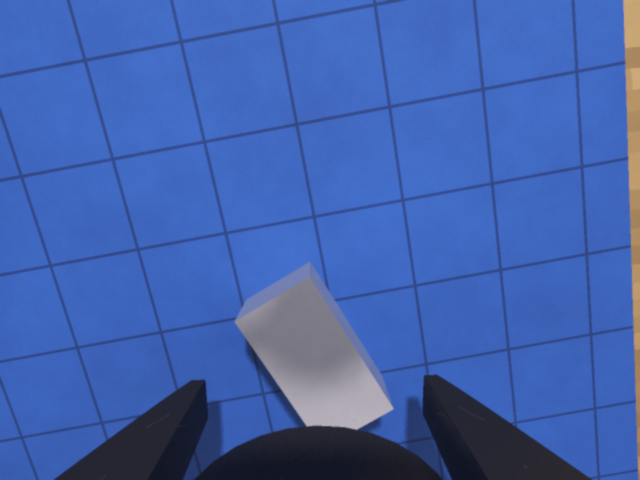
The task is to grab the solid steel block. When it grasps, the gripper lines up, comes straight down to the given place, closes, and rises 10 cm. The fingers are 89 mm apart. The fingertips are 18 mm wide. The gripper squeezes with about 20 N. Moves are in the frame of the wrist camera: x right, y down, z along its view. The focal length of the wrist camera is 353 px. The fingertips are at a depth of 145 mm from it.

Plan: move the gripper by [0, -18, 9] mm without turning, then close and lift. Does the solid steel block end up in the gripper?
Yes.
